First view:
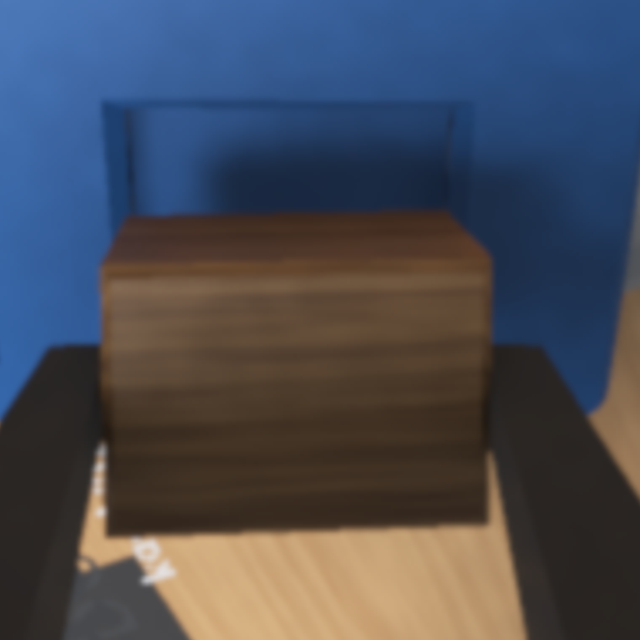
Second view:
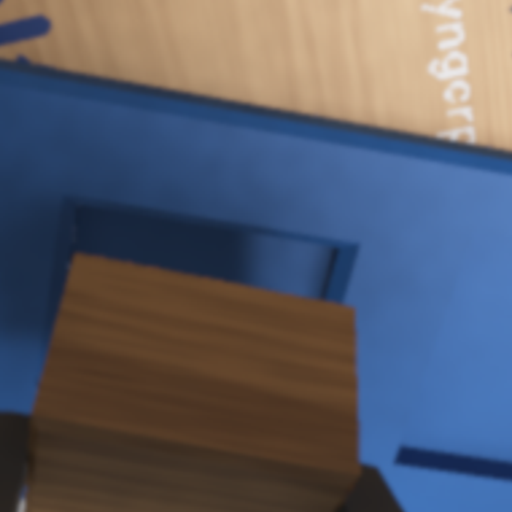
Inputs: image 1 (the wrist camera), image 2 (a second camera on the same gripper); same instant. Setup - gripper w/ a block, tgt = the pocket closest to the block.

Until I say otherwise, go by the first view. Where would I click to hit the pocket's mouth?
(288, 222)
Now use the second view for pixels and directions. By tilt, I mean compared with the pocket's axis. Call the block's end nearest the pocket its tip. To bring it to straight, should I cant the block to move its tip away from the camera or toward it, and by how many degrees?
Tip away from the camera, 20°
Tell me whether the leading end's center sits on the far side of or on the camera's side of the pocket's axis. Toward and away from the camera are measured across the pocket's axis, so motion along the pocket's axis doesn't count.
Camera's side
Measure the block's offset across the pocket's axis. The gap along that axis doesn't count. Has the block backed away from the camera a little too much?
No
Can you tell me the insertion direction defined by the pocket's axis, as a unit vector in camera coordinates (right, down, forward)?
[-0.01, -0.41, 0.91]
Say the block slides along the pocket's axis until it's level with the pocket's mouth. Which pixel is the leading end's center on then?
(198, 288)
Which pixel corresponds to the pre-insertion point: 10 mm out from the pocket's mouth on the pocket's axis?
(193, 358)
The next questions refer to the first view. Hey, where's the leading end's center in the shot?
(288, 321)
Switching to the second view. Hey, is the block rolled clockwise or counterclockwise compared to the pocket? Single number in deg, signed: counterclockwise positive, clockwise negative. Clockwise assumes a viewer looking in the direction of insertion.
0
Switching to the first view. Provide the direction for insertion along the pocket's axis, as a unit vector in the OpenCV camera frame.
[-0.01, -0.41, 0.91]
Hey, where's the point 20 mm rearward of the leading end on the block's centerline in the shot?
(297, 390)
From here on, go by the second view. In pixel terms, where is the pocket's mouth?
(192, 317)
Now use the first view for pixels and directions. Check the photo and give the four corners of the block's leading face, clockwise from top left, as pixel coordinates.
(137, 222), (435, 217), (434, 418), (140, 426)
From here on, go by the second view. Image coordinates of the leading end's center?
(199, 334)
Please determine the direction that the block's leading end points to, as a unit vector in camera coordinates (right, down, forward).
[0.10, -0.70, 0.71]
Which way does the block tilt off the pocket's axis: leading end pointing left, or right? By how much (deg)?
Right, 7°
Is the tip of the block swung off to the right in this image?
Yes.
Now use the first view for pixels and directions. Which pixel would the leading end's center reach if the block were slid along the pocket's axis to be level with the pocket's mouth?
(289, 257)
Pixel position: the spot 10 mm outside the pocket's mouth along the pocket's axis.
(287, 275)
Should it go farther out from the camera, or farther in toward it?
Farther in toward the camera, 4.5 mm.
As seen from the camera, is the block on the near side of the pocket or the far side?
far
